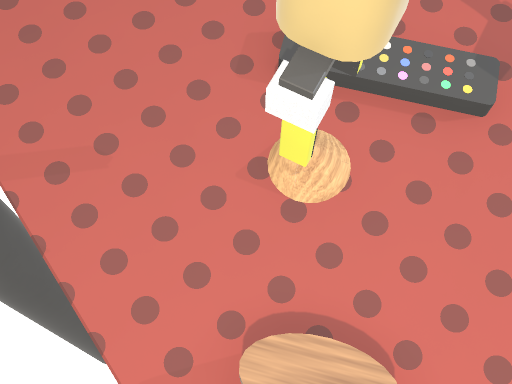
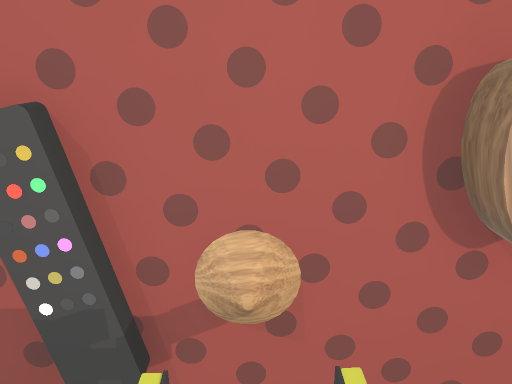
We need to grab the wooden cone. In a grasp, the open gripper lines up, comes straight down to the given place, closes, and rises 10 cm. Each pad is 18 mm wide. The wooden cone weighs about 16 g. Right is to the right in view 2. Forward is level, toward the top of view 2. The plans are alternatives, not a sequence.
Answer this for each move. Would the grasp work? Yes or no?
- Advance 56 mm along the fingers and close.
No
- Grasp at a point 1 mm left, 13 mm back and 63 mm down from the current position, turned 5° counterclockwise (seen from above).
No
